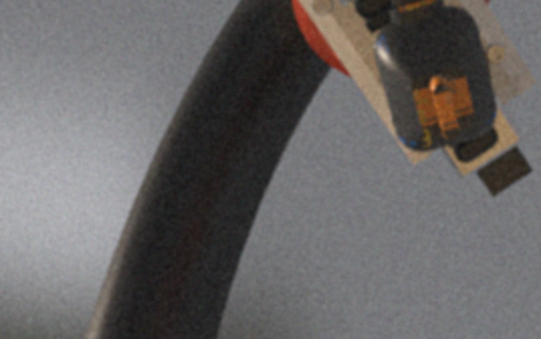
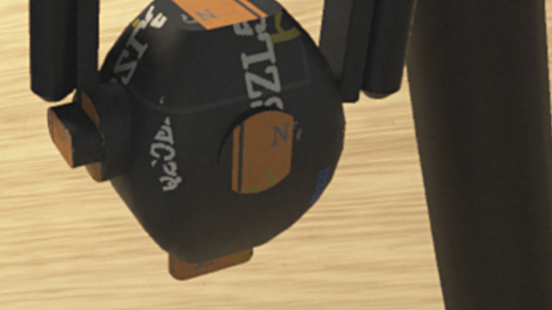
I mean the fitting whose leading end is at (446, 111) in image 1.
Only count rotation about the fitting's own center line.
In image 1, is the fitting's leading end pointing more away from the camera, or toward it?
Toward

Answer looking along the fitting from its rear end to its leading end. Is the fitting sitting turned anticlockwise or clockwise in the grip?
Anticlockwise

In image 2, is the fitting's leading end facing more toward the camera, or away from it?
Away

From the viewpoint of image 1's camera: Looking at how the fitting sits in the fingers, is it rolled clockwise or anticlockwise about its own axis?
Clockwise
